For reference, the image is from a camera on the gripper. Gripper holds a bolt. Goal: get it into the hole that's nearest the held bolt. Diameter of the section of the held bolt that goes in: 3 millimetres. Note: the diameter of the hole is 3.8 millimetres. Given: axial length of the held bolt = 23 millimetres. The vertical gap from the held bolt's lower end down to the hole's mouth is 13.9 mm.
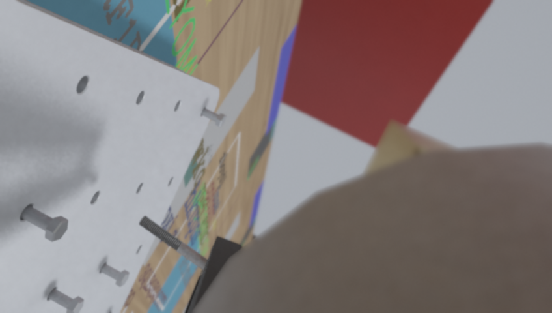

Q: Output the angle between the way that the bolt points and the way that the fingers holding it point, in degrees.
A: 70°
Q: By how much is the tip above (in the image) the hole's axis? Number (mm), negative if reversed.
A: 0.6
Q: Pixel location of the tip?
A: (142, 220)
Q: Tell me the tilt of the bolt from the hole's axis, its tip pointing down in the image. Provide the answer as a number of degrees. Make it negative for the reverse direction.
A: -7
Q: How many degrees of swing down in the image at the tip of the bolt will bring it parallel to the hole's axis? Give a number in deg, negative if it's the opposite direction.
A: 7
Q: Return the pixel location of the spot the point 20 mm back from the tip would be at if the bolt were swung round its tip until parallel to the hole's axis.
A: (209, 255)
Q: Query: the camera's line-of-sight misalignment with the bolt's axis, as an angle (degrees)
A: 74°
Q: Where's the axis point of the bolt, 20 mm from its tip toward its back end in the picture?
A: (204, 264)
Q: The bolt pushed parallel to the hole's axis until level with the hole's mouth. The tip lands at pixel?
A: (96, 195)
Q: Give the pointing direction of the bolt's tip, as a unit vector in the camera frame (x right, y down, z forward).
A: [-0.83, -0.55, 0.14]
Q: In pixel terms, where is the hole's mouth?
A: (95, 197)
